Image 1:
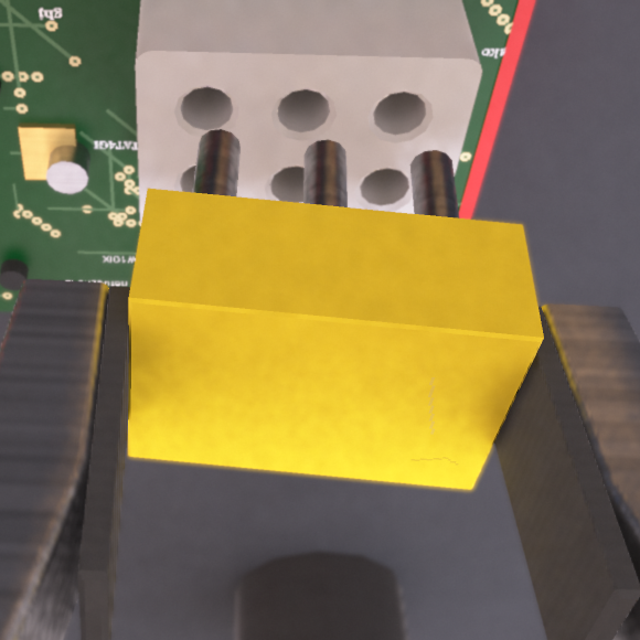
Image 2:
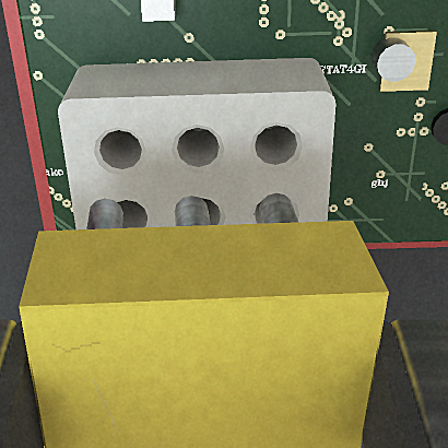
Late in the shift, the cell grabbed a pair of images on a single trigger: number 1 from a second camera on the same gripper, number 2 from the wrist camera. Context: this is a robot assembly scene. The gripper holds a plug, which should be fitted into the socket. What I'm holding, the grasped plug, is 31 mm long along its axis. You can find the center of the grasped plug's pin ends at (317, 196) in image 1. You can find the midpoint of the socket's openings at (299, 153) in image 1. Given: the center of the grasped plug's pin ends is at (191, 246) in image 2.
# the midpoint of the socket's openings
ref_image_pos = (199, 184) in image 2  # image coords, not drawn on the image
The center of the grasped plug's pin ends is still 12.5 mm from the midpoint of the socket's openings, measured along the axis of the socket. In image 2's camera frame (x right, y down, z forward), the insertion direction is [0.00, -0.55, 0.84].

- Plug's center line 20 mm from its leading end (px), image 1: (317, 323)
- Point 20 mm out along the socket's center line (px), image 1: (308, 264)
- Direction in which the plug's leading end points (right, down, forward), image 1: [0.07, -0.75, 0.66]
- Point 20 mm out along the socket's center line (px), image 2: (198, 252)
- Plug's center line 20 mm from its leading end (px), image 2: (200, 332)
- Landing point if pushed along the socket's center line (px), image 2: (193, 205)
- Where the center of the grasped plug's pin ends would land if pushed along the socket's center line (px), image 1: (311, 129)
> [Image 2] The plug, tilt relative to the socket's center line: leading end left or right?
Left
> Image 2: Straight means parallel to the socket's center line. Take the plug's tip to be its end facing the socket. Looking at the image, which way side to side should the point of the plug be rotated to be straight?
Right
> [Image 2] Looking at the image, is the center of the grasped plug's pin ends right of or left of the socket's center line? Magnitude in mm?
Left, 1 mm
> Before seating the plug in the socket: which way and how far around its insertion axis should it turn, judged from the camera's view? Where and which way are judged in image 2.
counterclockwise 2°
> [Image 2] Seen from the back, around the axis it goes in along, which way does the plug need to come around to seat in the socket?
Counterclockwise
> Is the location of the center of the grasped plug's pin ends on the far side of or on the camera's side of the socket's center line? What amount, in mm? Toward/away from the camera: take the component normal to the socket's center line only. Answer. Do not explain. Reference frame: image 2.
Far side, 4 mm
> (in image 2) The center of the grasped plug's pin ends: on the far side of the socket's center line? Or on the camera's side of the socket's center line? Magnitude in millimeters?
Far side, 4 mm
